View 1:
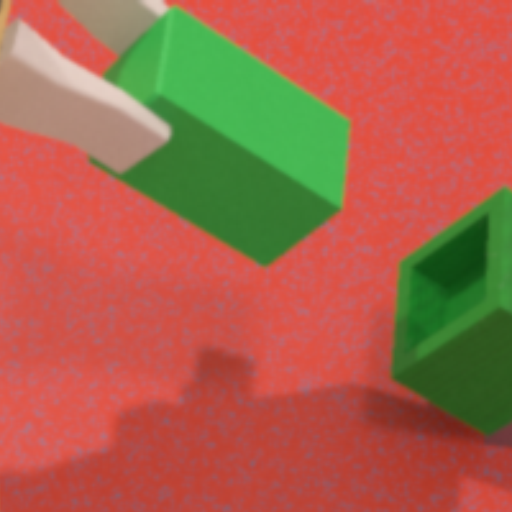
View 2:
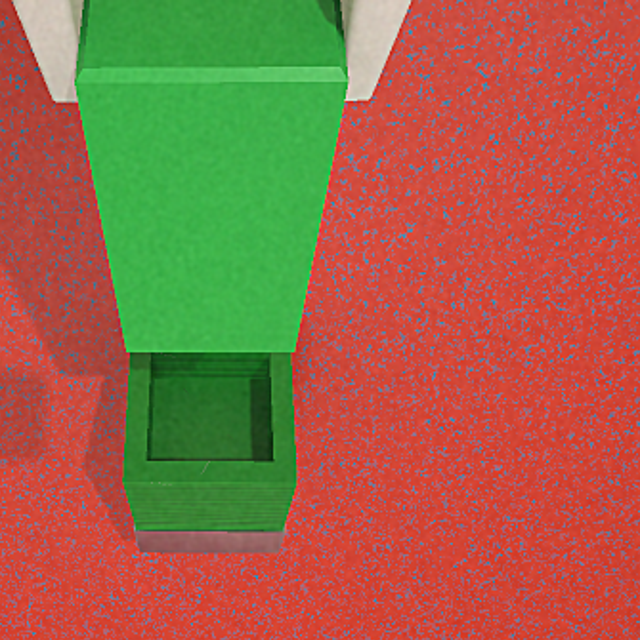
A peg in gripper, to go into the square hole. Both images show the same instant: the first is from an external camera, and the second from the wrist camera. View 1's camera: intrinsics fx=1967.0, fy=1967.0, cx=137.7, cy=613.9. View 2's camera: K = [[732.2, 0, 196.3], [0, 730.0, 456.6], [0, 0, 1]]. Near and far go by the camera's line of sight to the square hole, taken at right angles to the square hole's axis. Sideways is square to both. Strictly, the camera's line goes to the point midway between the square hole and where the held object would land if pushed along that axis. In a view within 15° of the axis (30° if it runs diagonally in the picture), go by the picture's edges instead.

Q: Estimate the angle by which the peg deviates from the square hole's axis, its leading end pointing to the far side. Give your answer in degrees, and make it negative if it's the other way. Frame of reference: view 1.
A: +0.1

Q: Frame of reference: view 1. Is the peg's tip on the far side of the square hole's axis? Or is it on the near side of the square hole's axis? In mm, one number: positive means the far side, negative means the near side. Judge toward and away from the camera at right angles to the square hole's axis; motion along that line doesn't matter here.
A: 0.0

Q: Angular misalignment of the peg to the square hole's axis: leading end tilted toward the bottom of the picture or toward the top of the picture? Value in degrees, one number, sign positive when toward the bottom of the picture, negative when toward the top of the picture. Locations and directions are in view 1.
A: +0.1
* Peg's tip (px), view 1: (310, 196)
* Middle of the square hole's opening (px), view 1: (446, 282)
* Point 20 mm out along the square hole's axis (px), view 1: (398, 252)
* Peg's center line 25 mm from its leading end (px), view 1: (244, 155)
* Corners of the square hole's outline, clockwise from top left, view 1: (410, 267), (489, 210), (485, 299), (404, 353)
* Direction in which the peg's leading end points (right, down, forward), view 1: [0.80, 0.39, 0.45]
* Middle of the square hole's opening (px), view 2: (210, 404)
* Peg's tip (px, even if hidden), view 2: (210, 287)
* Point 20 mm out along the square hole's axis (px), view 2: (210, 369)
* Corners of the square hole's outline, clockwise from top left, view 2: (150, 352), (269, 352), (273, 461), (146, 460)
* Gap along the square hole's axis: 54.8 mm
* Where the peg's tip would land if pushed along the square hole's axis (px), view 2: (210, 404)
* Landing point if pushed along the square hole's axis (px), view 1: (446, 282)
